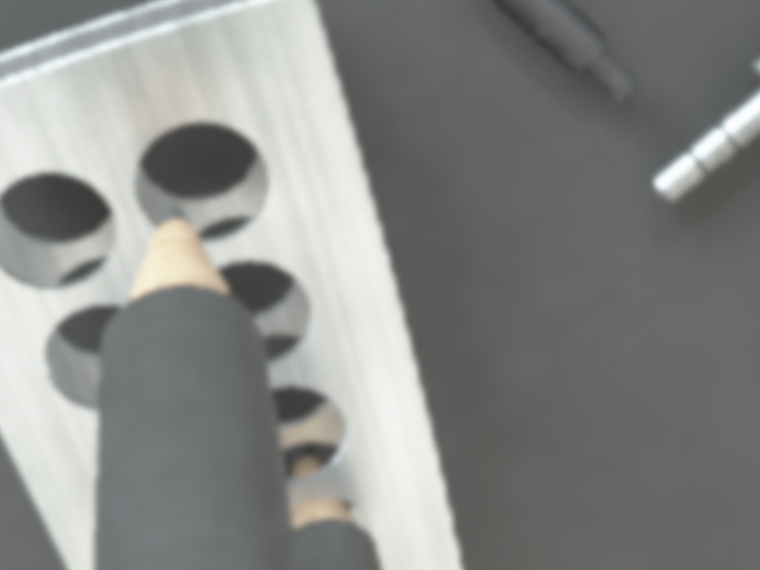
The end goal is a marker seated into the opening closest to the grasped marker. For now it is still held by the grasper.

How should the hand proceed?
Tilt the marker's back end 4° nearer to the camera, pivoting on its leading end. Shift the marker 4.3 mm to the right. Then slide it straight in.
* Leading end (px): x=173, y=208
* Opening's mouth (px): x=202, y=183
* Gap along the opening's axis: 10.3 mm
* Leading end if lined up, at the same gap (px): x=205, y=207
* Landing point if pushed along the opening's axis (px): x=172, y=184
